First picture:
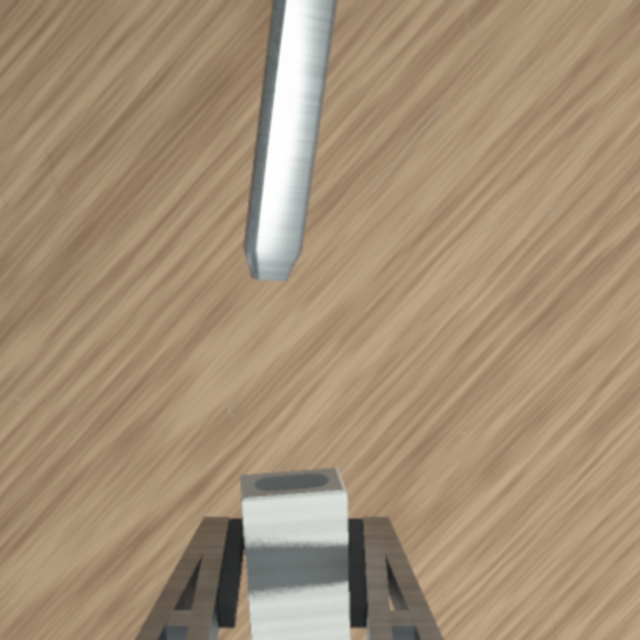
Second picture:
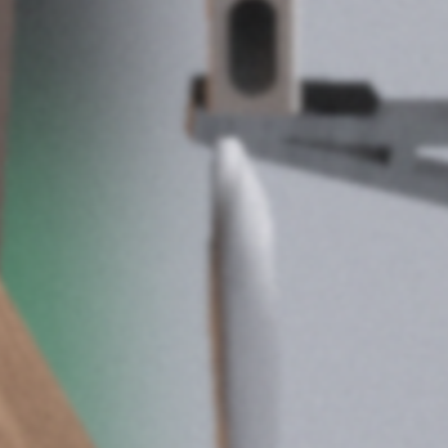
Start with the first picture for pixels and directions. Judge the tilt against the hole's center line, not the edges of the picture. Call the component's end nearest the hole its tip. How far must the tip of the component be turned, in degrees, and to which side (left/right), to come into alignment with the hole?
11 degrees, right

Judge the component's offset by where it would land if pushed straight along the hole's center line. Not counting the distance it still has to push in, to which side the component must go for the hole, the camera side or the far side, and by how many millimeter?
To the camera side, 1.1 mm.

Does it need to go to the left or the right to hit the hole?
right
